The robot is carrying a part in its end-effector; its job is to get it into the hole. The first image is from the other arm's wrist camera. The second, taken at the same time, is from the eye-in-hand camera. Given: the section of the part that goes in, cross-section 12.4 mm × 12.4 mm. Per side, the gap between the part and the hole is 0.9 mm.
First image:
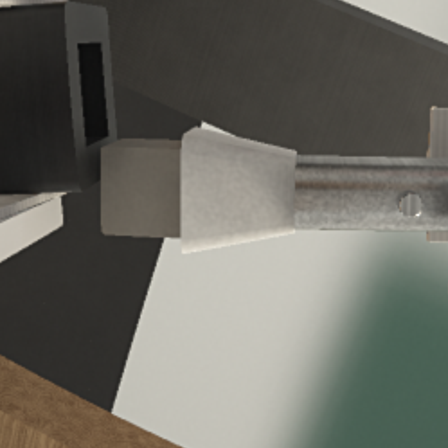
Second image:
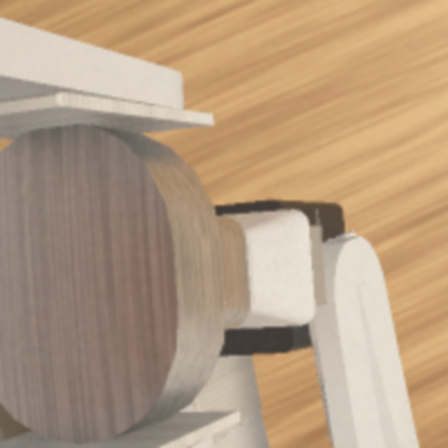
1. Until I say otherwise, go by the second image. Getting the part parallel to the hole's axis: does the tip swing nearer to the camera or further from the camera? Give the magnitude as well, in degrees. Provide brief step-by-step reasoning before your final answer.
Tip at (289, 267)
50 mm back along its center line: (138, 278)
If it were straight, that would be at (105, 279)
The difference has a component of 32.2 px nearer to the camera
At about 6.47 px/mm, that's 32.2 / 6.47 = 5.0 mm
Its rear end leans asin(5.0 / 50) = 6° that way, so its tip points further from the camera
So: 6° nearer
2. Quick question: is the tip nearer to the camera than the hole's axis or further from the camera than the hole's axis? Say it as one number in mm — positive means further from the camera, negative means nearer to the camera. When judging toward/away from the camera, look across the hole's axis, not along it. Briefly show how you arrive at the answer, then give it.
The second image: tip at (289, 267), hole at (222, 280)
The first image: tip at (110, 184), hole at (93, 92)
Let g be the gap along the axis, d the offset away from the second image's camera, and s the offset downward in the second image
s ≈ -1.3 mm
In the second image it looks -11.2 mm out along the axis: 0.52 g + 0.86 d + 0.01 s = -11.2
In the first image it looks 1.3 mm out along the axis: 0.97 g - 0.01 d - 0.25 s = 1.3
Solving: g = 0.9 mm, d = -13.5 mm
So: -13.5
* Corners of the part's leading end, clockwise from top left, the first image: (100, 148), (119, 140), (119, 217), (101, 231)
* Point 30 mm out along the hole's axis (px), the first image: (301, 77)
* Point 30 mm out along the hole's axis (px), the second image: (118, 288)
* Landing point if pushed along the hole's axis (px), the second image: (292, 267)
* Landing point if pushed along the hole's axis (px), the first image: (104, 184)
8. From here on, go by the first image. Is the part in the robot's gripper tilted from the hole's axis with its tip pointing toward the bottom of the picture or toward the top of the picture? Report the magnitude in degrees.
6° up
